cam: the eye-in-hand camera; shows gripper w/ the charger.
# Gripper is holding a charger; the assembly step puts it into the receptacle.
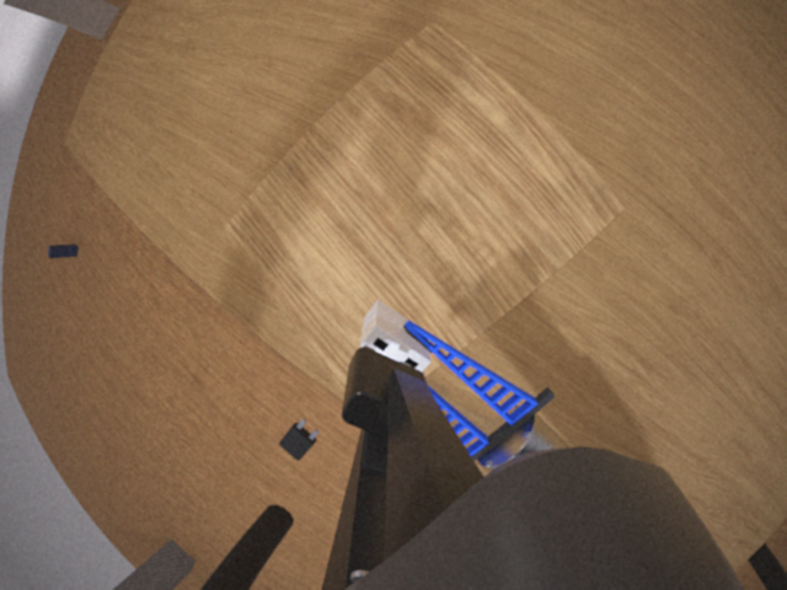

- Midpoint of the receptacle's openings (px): (396, 354)
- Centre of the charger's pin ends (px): (386, 357)
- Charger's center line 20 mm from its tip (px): (387, 374)
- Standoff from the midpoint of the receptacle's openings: 11 mm
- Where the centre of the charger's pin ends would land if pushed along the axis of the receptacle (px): (386, 348)
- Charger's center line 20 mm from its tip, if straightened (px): (385, 376)

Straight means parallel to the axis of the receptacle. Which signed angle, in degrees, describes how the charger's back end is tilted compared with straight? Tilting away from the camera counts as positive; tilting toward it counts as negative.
-4°

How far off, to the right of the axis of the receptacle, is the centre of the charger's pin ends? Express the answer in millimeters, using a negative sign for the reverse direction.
-6

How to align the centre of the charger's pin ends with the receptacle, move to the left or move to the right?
Right

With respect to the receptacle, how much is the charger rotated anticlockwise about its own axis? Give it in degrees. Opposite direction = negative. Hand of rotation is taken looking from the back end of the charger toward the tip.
+9

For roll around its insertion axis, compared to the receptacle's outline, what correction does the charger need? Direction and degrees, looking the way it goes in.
Clockwise 9°

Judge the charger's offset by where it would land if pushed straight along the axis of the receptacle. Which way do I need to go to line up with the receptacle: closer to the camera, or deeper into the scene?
Deeper into the scene.

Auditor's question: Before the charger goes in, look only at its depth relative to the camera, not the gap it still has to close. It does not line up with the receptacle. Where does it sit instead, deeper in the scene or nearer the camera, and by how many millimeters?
Nearer the camera, 4 mm

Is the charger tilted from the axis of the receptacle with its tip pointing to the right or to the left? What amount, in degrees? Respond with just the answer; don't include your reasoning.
2° left
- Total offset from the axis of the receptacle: 7 mm
